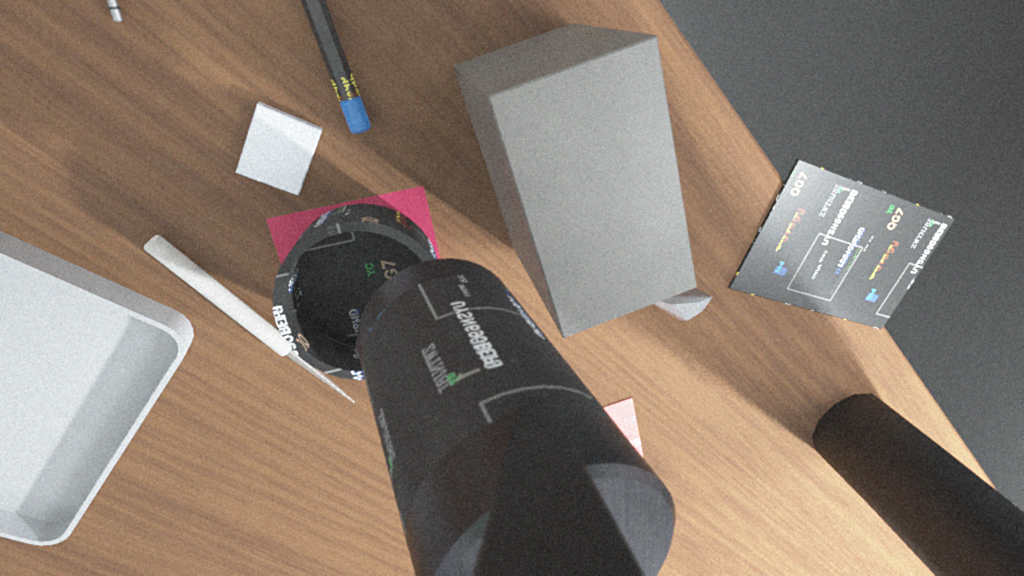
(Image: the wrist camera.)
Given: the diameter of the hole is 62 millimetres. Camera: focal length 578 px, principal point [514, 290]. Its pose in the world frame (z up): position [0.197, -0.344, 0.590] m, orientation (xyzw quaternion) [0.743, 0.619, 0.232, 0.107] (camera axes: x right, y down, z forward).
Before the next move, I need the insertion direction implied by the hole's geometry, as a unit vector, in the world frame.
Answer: [0.15, 0.00, -0.99]
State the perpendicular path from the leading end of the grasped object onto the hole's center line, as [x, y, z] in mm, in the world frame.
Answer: [-6.1, -29.0, -1.0]
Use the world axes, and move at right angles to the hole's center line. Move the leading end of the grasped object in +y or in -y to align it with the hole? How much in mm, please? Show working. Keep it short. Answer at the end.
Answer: Move right ≈ -29.6 mm, along [0.22, 0.98, 0.04]
Move away from the camera ≈ 0.3 mm, along [0.96, -0.22, 0.15]
y: -29.6 × 0.98 + 0.3 × -0.22 = -29.1 mm
Answer: -y, 29.1 mm
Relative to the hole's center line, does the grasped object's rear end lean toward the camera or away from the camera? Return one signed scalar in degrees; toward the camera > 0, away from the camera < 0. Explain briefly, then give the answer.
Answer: Leading end at [438, 329]
50 mm back along its center line: [479, 410]
If it were straight, that would be at [449, 393]
The difference has a component of 21.3 px away from the camera
At about 2.97 px/mm, that's 21.3 / 2.97 = 7.2 mm
Its rear end leans asin(7.2 / 50) = 8° that way, so its leading end points toward the camera
Answer: -8
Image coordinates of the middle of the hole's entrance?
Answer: [361, 304]
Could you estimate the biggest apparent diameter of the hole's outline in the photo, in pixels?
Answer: 153 px
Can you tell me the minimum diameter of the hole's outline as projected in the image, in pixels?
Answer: 140 px
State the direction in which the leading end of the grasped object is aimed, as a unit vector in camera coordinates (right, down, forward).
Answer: [-0.36, -0.44, 0.82]
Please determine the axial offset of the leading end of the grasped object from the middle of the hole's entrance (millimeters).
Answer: 30.7 mm
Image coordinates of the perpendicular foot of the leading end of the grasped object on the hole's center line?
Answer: [356, 331]
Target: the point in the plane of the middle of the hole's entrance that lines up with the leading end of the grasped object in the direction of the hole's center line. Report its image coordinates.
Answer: [433, 302]
